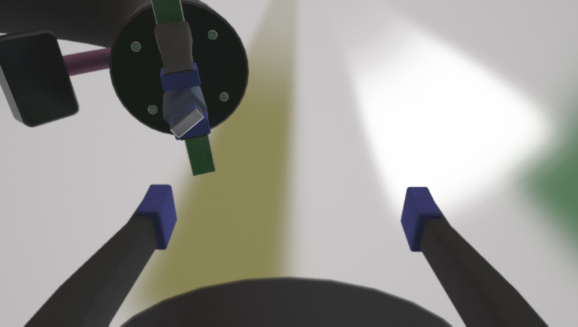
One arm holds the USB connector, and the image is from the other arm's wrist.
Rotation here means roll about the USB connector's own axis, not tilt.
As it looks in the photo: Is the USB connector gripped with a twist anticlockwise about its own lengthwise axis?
yes

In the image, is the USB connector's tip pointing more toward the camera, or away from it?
toward

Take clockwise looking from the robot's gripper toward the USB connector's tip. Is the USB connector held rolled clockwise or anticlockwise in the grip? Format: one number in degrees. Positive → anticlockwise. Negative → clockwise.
-30

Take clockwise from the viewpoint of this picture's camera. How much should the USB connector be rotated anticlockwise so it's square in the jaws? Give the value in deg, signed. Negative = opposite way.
-30

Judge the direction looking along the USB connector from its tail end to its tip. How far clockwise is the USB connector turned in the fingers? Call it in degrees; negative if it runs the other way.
30
